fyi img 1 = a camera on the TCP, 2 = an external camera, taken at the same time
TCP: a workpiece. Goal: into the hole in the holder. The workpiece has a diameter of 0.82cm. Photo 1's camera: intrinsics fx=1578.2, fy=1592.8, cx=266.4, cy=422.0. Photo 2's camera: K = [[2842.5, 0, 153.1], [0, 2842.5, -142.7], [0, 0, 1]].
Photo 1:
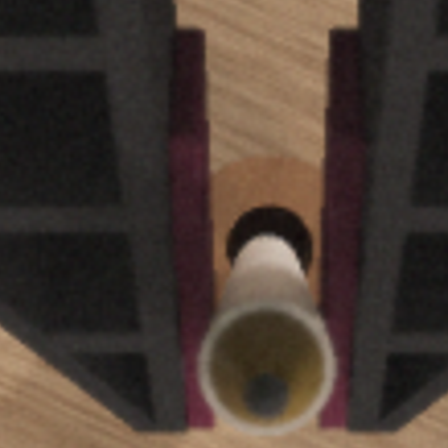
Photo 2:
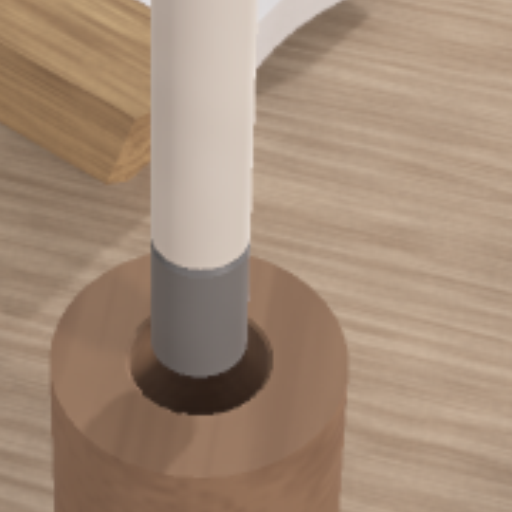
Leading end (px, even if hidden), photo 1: (266, 264)
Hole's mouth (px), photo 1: (269, 249)
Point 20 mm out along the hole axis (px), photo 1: (269, 256)
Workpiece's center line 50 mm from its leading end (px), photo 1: (266, 287)
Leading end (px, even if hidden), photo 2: (198, 347)
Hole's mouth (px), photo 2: (199, 357)
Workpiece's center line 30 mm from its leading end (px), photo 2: (202, 91)
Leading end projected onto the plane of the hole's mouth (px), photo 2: (198, 374)
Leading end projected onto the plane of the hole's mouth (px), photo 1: (266, 262)
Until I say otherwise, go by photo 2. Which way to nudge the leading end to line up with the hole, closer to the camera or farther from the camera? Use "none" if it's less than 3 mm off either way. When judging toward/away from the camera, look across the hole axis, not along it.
none
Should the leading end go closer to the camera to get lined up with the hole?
No
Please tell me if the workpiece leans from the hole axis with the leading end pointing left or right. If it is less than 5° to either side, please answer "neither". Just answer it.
neither
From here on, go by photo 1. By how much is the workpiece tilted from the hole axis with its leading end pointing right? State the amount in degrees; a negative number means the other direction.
0
